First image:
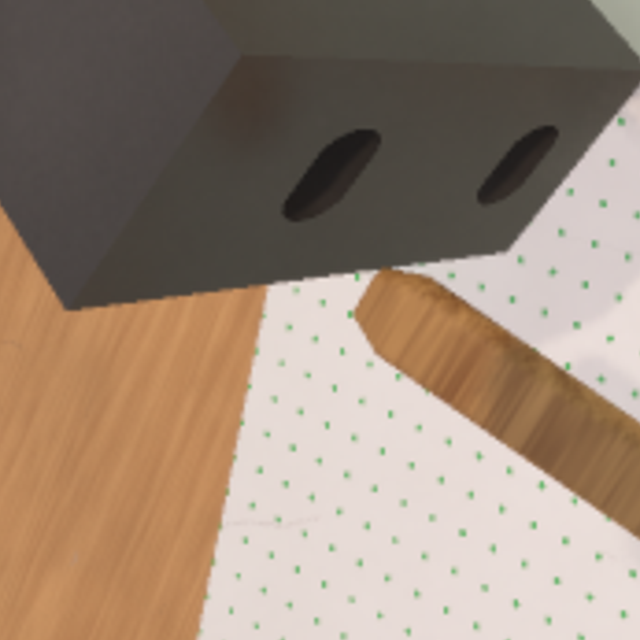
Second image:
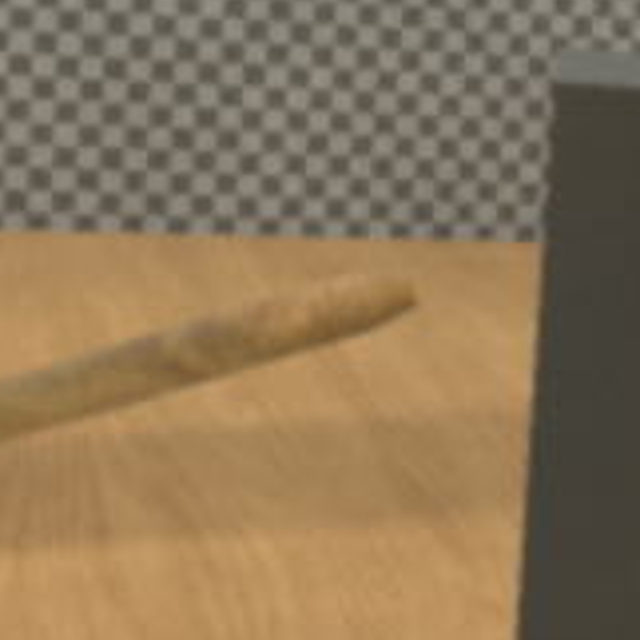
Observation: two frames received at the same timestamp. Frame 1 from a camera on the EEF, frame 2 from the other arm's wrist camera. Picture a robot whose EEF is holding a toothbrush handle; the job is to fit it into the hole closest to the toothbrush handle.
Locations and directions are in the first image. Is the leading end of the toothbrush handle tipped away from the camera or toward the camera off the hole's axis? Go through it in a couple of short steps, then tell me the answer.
If it were straight, the toothbrush handle would be seen about 65° from end-on
It's seen about 77° from end-on
Its back end leans 77 - 65 = 12° away from the camera, so its leading end points toward the camera
=> toward
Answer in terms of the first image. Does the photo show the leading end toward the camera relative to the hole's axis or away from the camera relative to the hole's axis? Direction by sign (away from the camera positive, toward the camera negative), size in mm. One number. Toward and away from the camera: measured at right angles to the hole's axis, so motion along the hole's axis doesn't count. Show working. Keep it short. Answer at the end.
The first image: leading end at [368, 291], hole at [332, 175]
The second image: leading end at [411, 287], hole at [539, 300]
Let g be the gap along the axis, d the offset away from the first image's camera, and s the offset to the right in the first image
s ≈ -3.5 mm
In the first image it looks 11.0 mm out along the axis: 0.87 g + 0.49 d + 0.01 s = 11.0
In the second image it looks -0.4 mm across the axis (down is positive): 0.65 d + 0.76 s = -0.4
Solving: g = 10.7 mm, d = 3.5 mm
=> 3.5
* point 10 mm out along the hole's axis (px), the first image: [387, 250]
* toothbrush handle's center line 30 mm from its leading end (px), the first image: [627, 471]
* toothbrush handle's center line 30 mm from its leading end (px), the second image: [56, 395]
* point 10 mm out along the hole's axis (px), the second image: [416, 292]
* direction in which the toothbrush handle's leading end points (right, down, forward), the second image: [0.95, -0.29, 0.15]
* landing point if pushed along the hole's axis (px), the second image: [539, 295]
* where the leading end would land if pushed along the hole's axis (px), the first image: [310, 210]
